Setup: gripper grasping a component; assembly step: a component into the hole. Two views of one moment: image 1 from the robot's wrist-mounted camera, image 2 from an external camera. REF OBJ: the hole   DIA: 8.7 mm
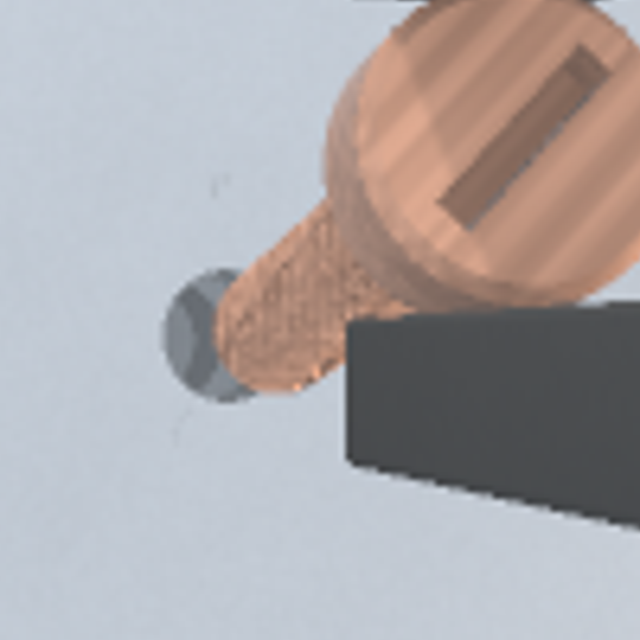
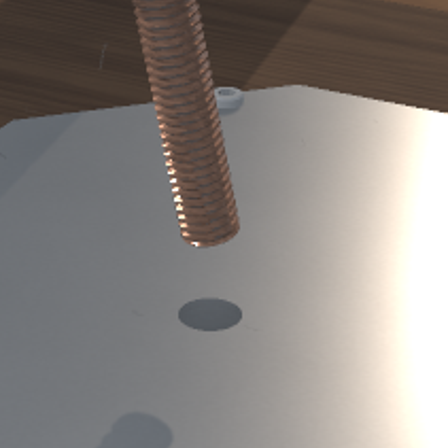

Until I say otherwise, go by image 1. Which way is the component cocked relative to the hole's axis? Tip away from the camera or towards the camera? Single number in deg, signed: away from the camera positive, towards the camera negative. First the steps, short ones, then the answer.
Tip at (273, 333)
30 mm back along its center line: (421, 217)
If it were straight, that would be at (457, 322)
The difference has a component of 26.3 px towards the camera
At about 18.84 px/mm, that's 26.3 / 18.84 = 1.4 mm
Its back end leans asin(1.4 / 30) = 3° that way, so its tip points away from the camera
Answer: 3

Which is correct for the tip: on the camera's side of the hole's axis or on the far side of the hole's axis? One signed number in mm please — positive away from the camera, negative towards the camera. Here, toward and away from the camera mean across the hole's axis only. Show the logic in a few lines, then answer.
Image 1: tip at (273, 333), hole at (227, 336)
Image 2: tip at (210, 232), hole at (210, 314)
Let g be the gap along the axis, d the offset away from image 1's camera, and s the offset downward in image 1
s ≈ 0.0 mm
In image 1 it looks 2.8 mm out along the axis: 0.29 g + 0.96 d = 2.8
In image 2 it looks 10.6 mm out along the axis: 0.86 g + 0.51 d = 10.6
Solving: g = 12.9 mm, d = -1.0 mm
Answer: -1.0
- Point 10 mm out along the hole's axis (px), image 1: (274, 333)
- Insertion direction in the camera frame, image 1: [-0.21, 0.00, 0.98]
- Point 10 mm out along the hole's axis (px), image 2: (210, 248)
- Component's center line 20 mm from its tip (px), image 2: (183, 96)
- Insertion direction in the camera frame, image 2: [-0.02, 0.91, 0.42]
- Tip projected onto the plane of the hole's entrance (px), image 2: (209, 318)
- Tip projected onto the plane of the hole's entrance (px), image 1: (212, 336)

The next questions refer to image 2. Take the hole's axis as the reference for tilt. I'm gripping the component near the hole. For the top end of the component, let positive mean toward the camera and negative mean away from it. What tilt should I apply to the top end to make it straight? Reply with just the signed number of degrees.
-3
